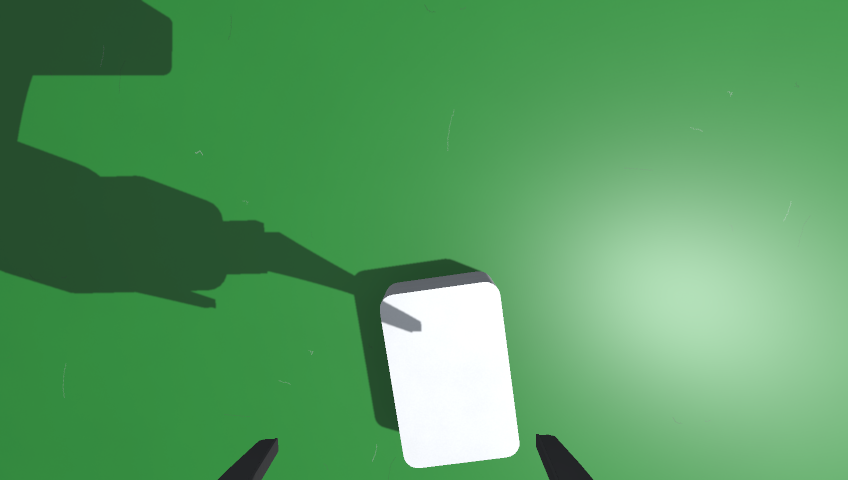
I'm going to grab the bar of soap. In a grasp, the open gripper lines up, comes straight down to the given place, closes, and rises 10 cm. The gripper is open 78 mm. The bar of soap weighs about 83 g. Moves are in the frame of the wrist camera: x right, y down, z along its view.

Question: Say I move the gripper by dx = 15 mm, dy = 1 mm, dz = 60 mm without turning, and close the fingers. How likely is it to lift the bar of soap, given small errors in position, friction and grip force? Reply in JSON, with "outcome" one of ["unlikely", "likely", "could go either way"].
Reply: {"outcome": "could go either way"}

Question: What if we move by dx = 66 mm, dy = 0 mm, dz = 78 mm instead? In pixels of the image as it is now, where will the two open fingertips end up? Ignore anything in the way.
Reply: [467, 366] and [627, 363]

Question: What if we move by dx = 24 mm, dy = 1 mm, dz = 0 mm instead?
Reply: [358, 448] and [617, 444]

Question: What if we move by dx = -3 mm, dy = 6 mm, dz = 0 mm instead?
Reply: [269, 464] and [527, 461]

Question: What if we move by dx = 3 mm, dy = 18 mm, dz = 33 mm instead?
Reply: [315, 449] and [520, 446]

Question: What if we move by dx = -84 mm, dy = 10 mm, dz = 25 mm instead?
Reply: [71, 438] and [283, 435]

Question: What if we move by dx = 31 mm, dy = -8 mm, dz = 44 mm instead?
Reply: [392, 372] and [584, 369]
